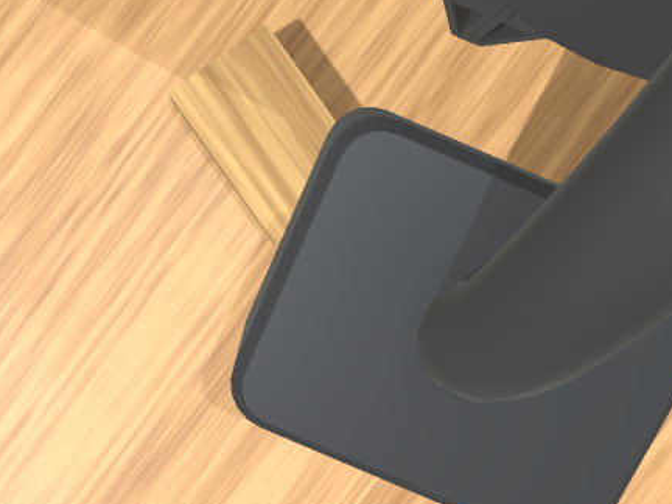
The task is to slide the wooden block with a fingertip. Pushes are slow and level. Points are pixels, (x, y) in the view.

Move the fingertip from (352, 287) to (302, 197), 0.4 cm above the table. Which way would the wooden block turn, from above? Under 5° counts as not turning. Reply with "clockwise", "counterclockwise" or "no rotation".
no rotation
